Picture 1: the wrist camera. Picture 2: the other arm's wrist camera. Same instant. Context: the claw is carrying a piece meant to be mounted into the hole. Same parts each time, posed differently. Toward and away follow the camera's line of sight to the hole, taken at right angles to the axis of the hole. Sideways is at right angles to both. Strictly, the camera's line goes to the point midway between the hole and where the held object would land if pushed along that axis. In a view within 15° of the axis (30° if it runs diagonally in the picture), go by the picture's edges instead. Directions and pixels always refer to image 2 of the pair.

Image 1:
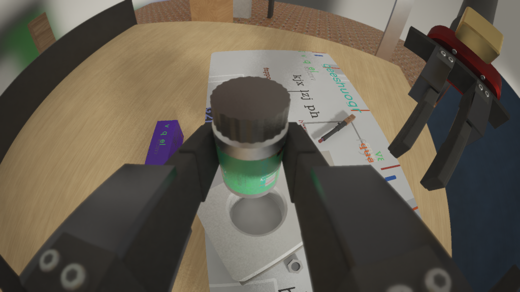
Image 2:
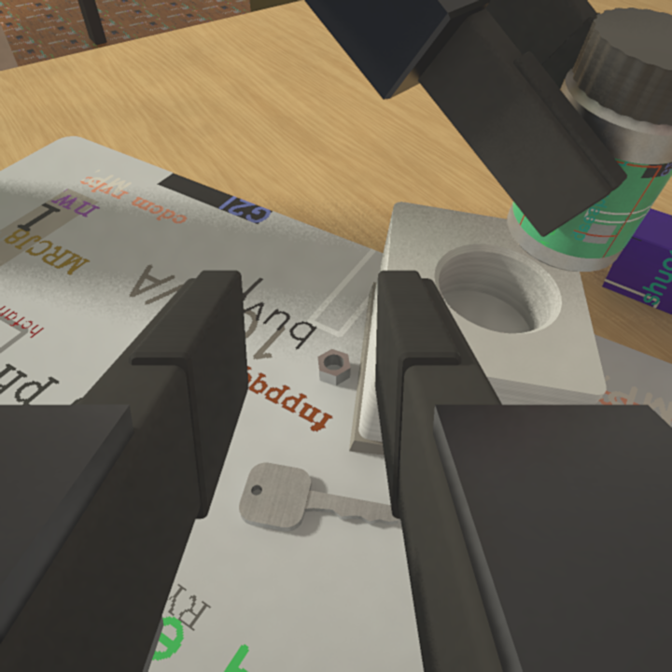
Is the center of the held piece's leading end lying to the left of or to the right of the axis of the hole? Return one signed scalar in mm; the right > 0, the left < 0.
+11.5

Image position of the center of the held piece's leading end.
(560, 236)

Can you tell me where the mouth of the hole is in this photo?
(497, 285)

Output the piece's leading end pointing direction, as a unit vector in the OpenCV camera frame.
[-0.10, 0.62, 0.78]

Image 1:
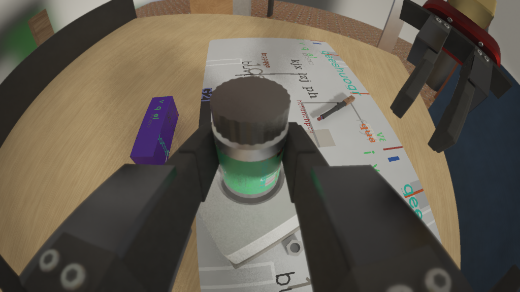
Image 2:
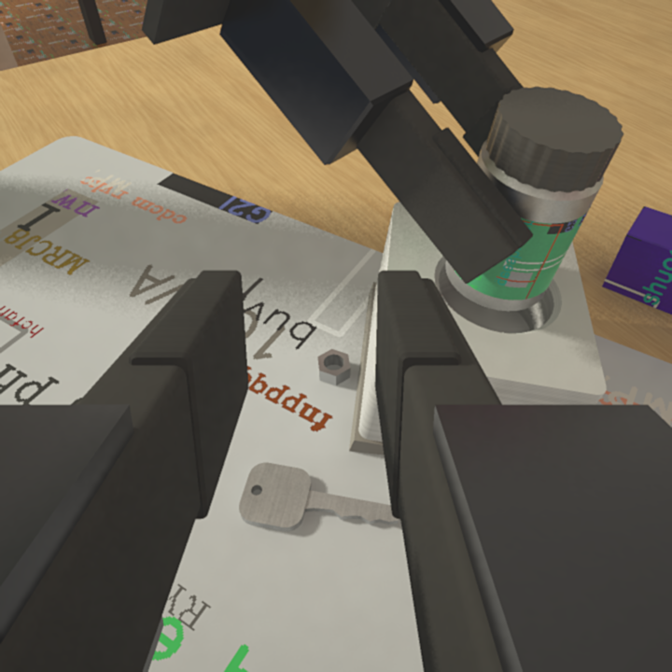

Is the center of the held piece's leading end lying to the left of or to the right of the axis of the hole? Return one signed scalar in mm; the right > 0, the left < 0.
-2.3

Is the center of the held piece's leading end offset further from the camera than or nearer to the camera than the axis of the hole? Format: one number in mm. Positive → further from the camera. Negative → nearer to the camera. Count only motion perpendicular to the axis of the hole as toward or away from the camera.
+0.5

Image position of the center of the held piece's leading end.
(494, 277)

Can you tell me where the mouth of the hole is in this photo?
(497, 285)

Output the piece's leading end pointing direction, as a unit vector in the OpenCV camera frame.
[-0.09, 0.63, 0.77]

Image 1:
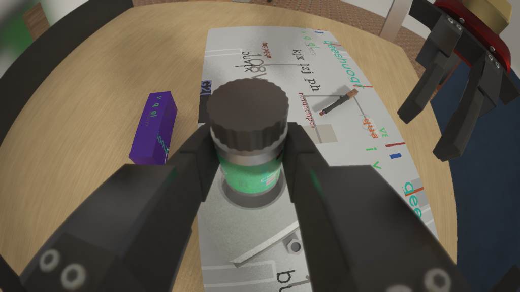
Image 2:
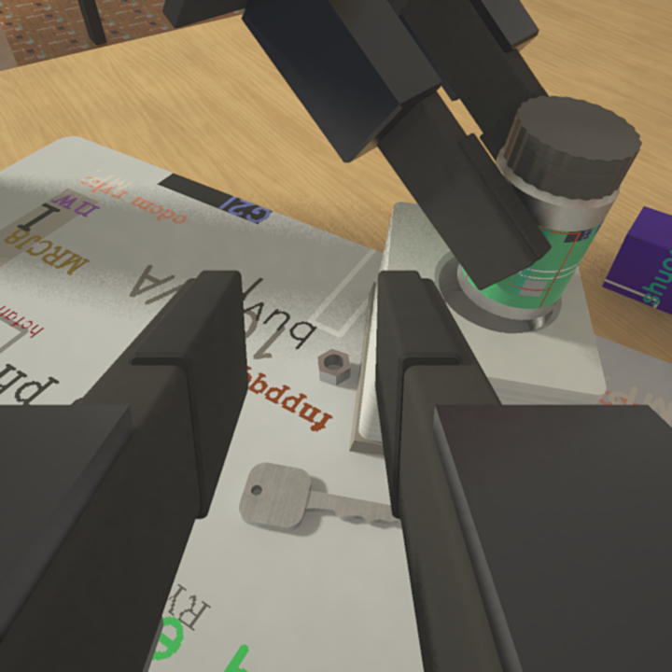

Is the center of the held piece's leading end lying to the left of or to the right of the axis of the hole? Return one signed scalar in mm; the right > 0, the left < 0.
+2.5

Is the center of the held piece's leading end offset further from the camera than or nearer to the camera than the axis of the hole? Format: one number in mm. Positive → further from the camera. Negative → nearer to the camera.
-0.6

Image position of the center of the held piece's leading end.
(505, 286)

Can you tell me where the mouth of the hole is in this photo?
(497, 285)

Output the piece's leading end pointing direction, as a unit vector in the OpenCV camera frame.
[-0.11, 0.65, 0.76]

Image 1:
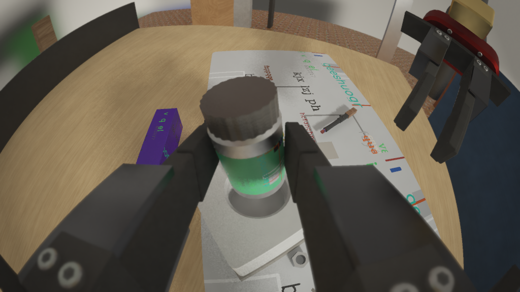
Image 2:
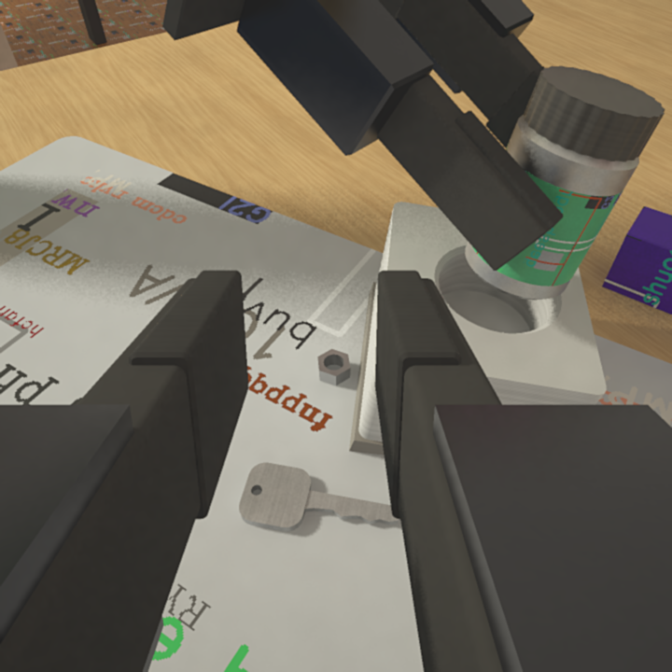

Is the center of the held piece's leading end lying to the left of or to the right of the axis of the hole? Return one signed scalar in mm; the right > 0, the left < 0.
+2.6

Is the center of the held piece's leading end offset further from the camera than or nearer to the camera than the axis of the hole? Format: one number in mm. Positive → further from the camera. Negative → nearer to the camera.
-0.9

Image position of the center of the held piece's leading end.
(513, 269)

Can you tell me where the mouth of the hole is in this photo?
(497, 285)

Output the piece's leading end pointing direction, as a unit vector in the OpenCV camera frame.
[-0.19, 0.72, 0.67]
